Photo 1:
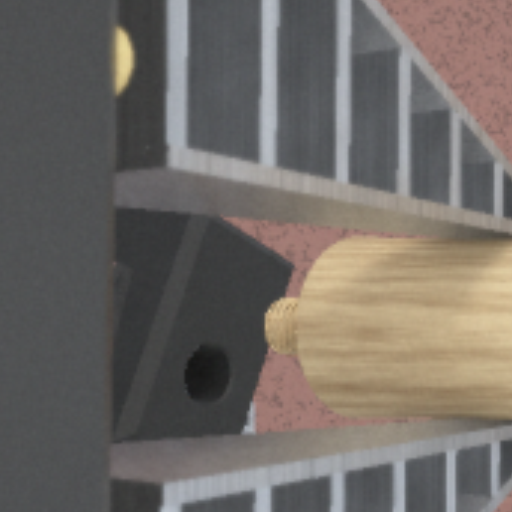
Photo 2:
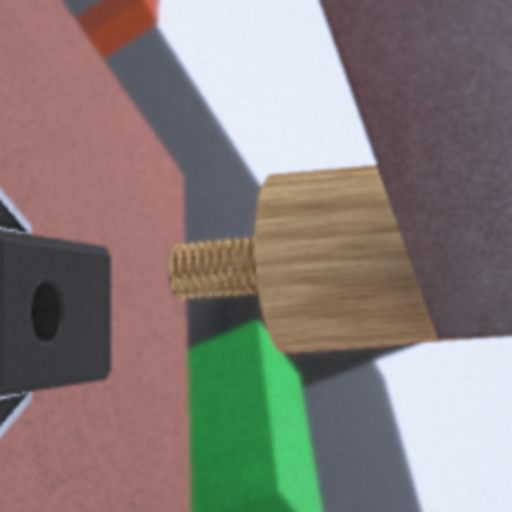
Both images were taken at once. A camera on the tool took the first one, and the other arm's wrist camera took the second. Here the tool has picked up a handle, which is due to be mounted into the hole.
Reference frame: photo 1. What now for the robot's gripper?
Swing the handle's rear end 3 deg away from the camera, pivoting on its tip. Move the handle 7.6 mm down in the image and 3.6 mm away from the camera. Then guide it straight in.
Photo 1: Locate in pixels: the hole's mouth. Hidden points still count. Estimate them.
[210, 374]
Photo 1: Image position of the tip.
[284, 326]
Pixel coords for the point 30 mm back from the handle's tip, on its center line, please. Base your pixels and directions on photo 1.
[457, 328]
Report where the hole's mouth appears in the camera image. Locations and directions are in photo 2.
[48, 312]
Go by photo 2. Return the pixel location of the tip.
[177, 271]
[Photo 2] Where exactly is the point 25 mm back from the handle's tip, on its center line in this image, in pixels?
[365, 256]
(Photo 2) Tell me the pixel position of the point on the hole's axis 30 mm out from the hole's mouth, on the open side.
[253, 312]
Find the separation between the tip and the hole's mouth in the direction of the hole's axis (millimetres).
17.4 mm
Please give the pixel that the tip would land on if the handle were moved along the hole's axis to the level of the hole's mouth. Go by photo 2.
[68, 274]
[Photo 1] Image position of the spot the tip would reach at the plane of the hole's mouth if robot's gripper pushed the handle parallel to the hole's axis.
[195, 322]
